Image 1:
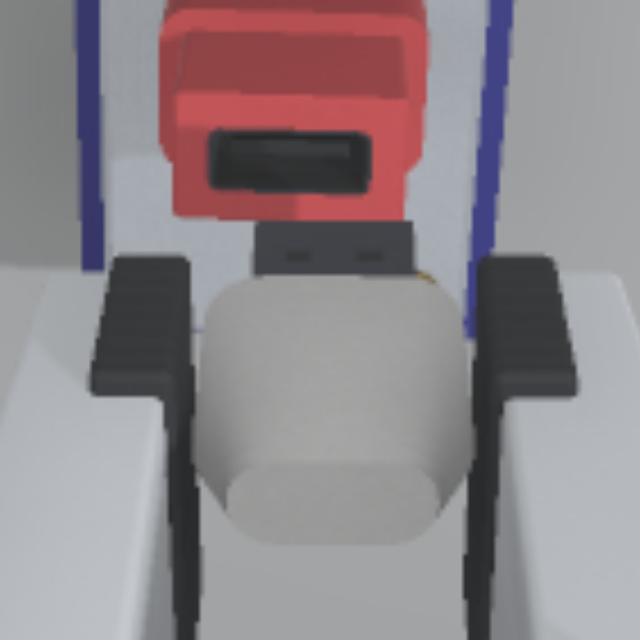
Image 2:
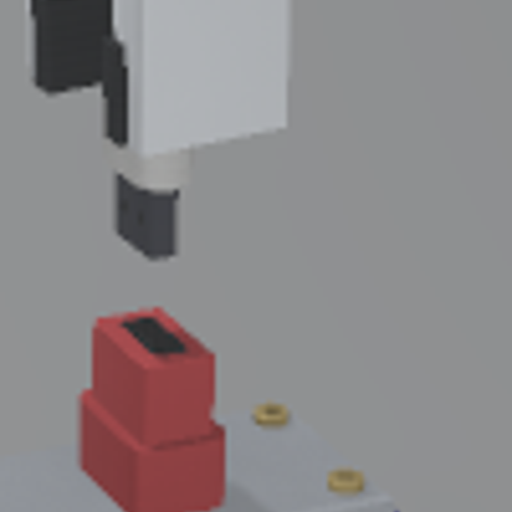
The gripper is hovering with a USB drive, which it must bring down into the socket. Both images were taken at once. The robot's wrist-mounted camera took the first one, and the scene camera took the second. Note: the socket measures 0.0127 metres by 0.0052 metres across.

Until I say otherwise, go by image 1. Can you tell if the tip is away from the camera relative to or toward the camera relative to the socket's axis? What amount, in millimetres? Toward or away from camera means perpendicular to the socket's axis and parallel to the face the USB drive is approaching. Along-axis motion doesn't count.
0.0 mm
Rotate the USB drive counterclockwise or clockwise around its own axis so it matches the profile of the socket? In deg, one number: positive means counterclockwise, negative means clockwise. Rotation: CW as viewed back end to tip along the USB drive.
-2
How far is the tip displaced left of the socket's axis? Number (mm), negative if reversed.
-3.7
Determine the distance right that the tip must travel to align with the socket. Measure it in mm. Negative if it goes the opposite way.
-3.7
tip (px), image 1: (334, 244)
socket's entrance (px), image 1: (289, 161)
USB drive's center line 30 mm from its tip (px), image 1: (332, 473)
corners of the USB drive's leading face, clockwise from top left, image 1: (254, 218), (413, 218), (412, 269), (256, 269)
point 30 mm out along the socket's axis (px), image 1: (280, 358)
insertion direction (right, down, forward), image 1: [0.03, -0.55, 0.84]
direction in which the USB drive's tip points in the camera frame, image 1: [0.03, -0.55, 0.84]
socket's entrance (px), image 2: (153, 336)
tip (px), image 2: (145, 244)
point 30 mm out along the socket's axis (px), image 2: (158, 151)
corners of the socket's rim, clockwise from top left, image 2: (120, 323), (151, 317), (187, 349), (156, 355)
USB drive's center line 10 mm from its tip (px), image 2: (146, 183)
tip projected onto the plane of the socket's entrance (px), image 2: (143, 327)
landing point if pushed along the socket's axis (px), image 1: (334, 163)
